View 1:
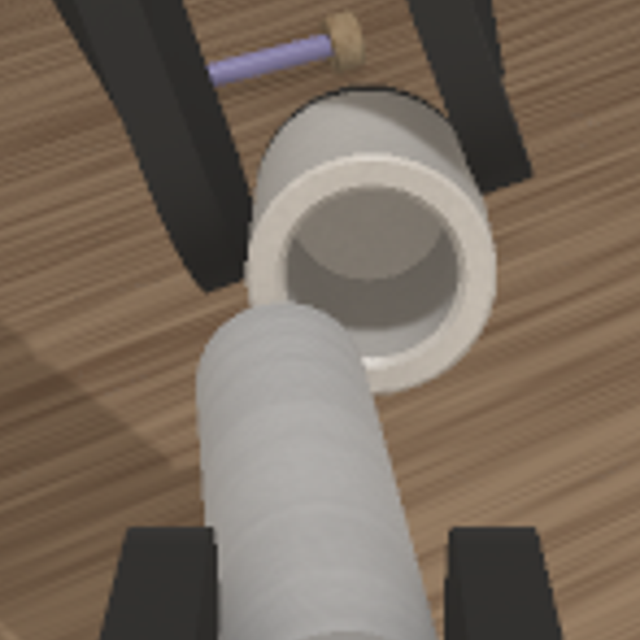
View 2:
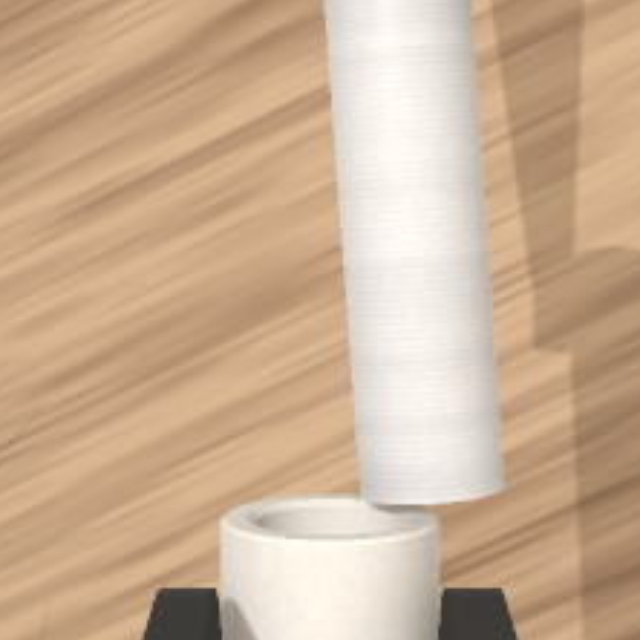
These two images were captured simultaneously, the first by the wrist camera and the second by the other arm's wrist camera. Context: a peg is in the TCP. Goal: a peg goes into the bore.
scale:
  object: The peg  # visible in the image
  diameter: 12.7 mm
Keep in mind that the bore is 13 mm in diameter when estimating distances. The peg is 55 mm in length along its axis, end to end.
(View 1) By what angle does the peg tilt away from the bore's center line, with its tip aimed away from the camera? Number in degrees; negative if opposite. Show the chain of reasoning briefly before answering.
Tip at (281, 383)
30 mm back along its center line: (308, 547)
If it were straight, that would be at (270, 547)
The difference has a component of 0.6 px further from the camera
At about 14.9 px/mm, that's 0.6 / 14.9 = 0.0 mm
Its rear end leans asin(0.0 / 30) = 0° that way
=> 0
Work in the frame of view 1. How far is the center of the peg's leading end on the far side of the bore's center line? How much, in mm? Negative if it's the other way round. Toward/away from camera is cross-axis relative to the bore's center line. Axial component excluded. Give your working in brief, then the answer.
View 1: tip at (281, 383), bore at (371, 277)
View 2: tip at (432, 490), bore at (329, 516)
Let g be the gap along the axis, d the offset away from view 1's camera, and s the offset to the right in view 1
s ≈ -6.6 mm
In view 1 it looks 7.5 mm out along the axis: 0.3 g + 0.95 d + 0.06 s = 7.5
In view 2 it looks 2.2 mm out along the axis: 0.98 g + 0.2 d + 0.08 s = 2.2
Solving: g = 1.2 mm, d = 7.9 mm
=> 7.9
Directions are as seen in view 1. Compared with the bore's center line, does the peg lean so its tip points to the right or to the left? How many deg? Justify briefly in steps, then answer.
Tip at (281, 383)
30 mm back along its center line: (308, 547)
If it were straight, that would be at (270, 547)
The difference has a component of 37.7 px to the right
At about 16.0 px/mm, that's 37.7 / 16.0 = 2.4 mm
Its rear end leans asin(2.4 / 30) = 5° that way, so its tip points to the left
=> 5° left
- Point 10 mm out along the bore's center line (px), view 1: (373, 320)
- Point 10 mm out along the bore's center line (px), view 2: (329, 399)
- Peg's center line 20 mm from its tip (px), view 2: (416, 264)
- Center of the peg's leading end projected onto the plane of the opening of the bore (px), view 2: (432, 503)
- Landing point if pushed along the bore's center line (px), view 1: (281, 378)
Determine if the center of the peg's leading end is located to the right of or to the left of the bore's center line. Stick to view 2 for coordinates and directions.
Right
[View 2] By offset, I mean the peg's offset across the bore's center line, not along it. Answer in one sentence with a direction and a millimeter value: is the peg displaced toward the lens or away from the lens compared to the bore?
It is displaced 5.4 mm away from the lens.
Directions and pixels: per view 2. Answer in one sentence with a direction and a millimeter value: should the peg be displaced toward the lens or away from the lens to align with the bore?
It should be displaced 5.4 mm toward the lens.
